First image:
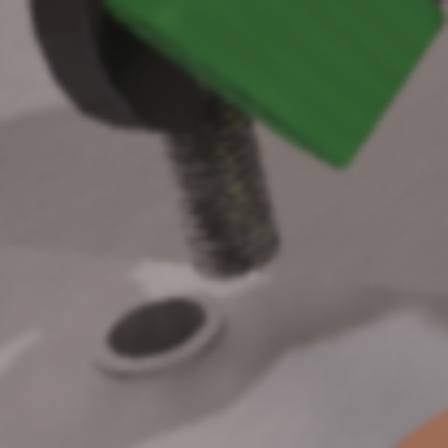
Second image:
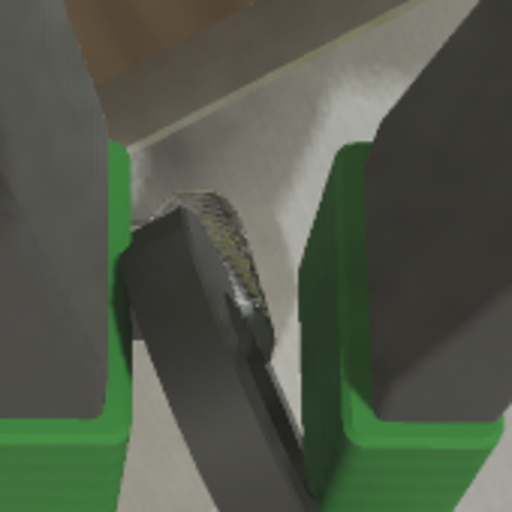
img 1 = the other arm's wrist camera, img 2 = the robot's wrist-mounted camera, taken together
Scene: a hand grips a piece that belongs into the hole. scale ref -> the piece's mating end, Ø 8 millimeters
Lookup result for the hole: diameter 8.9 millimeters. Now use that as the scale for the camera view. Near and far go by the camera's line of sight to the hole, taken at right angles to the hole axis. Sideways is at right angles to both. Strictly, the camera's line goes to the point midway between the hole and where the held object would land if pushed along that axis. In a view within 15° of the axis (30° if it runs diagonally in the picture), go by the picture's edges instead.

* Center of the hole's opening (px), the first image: (156, 327)
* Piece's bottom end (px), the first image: (237, 257)
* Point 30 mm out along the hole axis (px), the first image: (71, 20)
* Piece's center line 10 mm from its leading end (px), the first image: (215, 160)
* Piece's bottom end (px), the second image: (193, 233)
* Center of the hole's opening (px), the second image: (139, 292)
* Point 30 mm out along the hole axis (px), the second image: (161, 476)
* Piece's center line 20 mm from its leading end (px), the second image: (222, 350)
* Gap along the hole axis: 4.9 mm
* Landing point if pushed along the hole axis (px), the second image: (188, 209)
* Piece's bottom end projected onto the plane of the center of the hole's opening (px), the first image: (249, 303)

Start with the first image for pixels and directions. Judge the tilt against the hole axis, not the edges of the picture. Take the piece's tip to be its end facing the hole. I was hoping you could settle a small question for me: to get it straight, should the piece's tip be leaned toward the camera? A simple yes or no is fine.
Yes

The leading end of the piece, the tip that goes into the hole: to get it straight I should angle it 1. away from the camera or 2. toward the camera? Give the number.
2
